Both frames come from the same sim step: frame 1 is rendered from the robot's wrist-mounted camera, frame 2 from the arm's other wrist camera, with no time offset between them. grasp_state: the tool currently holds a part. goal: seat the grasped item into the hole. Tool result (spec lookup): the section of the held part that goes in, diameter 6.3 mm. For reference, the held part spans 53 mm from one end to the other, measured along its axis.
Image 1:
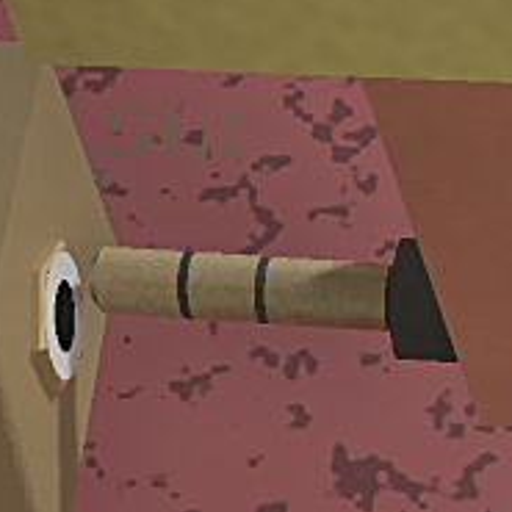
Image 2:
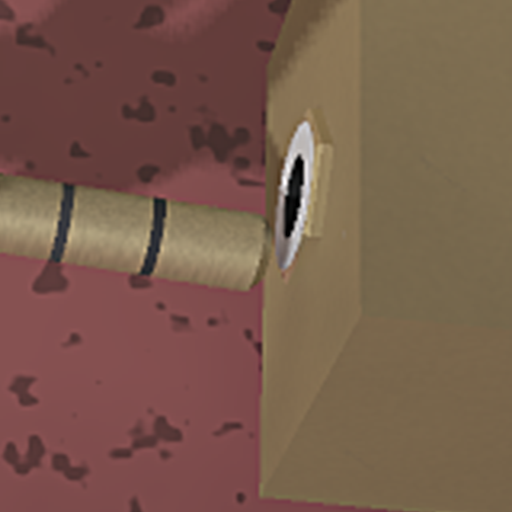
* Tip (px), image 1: (96, 279)
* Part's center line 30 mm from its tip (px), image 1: (399, 298)
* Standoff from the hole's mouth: 2 mm
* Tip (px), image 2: (265, 254)
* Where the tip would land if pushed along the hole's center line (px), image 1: (75, 278)
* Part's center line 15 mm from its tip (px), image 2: (84, 226)
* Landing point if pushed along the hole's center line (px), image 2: (289, 257)
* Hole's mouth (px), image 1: (64, 316)
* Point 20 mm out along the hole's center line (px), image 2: (52, 174)
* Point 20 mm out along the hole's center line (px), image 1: (272, 326)
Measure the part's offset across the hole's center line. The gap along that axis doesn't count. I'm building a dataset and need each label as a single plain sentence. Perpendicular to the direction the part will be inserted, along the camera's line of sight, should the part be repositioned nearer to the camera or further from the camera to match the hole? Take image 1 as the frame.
It should be repositioned nearer to the camera.
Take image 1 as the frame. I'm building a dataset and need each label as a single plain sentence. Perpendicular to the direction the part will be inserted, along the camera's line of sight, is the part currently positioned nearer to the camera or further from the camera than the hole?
It is positioned further from the camera.
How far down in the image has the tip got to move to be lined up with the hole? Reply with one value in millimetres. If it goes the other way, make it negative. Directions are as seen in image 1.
4
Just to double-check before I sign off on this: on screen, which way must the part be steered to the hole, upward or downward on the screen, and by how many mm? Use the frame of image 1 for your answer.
Downward, 4 mm
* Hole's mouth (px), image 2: (293, 196)
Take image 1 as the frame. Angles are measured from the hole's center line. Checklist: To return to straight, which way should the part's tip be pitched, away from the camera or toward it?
The tip should be pitched 3° toward the camera.
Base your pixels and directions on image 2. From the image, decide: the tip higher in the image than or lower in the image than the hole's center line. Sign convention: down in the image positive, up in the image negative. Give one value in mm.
5
